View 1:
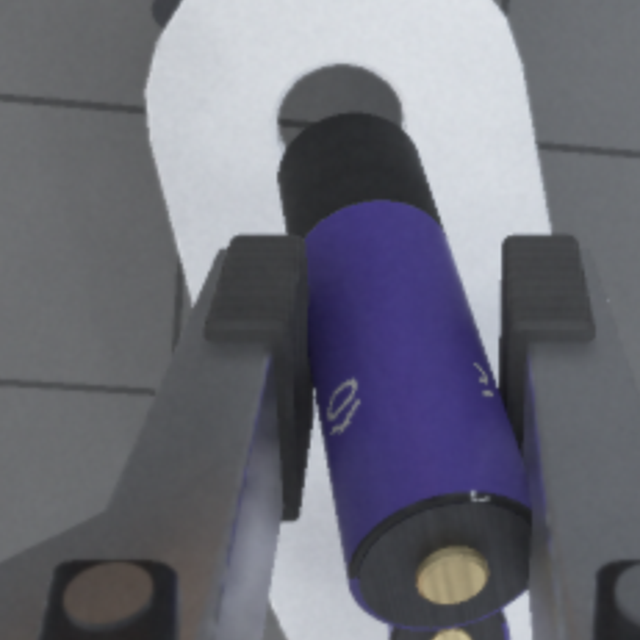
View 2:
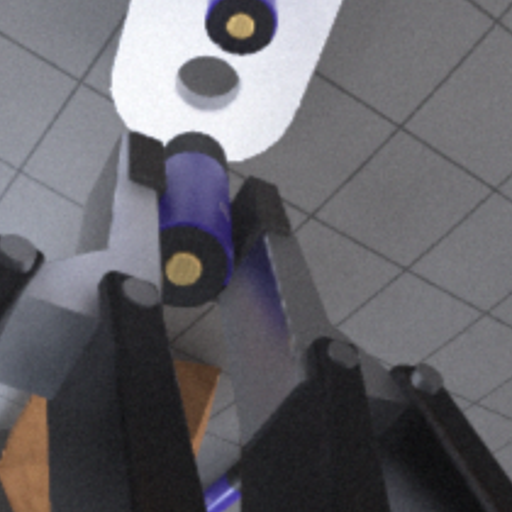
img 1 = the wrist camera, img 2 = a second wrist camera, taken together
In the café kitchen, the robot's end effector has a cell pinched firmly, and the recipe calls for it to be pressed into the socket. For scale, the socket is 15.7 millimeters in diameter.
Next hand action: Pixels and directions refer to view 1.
Swing the cell's rear end 6° left and 20° up in the image, pivoting on its tip. Shift the cell 1.8 mm down in the image. Then push it straight in.

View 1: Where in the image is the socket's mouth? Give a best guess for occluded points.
(341, 129)

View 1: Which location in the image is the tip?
(349, 172)

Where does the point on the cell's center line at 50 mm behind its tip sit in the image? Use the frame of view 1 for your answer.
(450, 568)

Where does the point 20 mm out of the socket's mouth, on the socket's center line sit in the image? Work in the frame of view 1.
(347, 169)

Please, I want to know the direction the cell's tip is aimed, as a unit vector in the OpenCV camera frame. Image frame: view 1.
[-0.19, -0.58, 0.79]

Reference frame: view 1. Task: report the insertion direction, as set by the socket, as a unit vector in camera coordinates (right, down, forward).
[-0.10, -0.28, 0.96]

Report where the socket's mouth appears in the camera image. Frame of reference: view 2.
(207, 85)

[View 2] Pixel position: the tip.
(193, 163)

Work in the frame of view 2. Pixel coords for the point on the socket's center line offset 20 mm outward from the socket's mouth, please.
(200, 133)

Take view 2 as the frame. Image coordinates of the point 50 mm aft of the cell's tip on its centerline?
(183, 266)

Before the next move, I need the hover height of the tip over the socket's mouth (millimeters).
28.5 mm

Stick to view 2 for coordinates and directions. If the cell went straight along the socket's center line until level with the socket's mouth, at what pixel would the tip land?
(204, 91)

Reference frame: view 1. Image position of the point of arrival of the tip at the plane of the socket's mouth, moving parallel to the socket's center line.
(340, 115)
